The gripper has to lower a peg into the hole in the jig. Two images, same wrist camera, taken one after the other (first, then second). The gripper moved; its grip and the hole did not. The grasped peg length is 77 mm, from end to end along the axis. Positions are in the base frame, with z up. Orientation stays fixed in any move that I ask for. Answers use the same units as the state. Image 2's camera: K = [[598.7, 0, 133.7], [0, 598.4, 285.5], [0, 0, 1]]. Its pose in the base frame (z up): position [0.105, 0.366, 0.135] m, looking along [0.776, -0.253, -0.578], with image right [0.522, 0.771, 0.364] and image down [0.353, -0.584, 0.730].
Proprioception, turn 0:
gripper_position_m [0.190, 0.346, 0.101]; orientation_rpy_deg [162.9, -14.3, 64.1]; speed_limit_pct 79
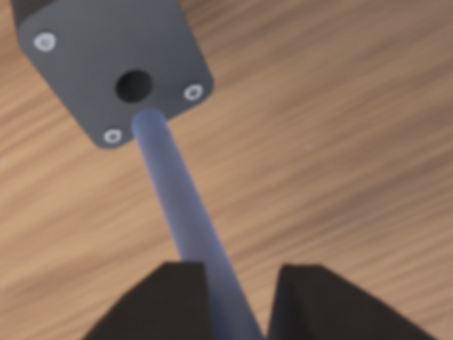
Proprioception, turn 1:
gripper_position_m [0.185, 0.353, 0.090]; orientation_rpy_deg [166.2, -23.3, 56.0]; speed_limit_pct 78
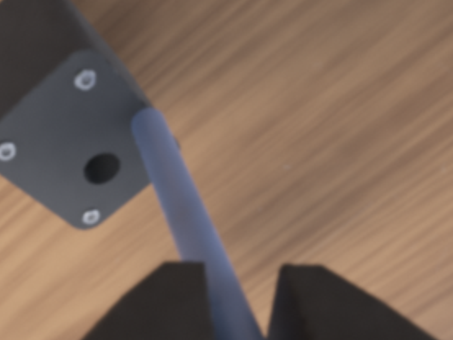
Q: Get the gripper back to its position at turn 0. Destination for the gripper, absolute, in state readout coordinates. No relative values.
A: [0.190, 0.346, 0.101]
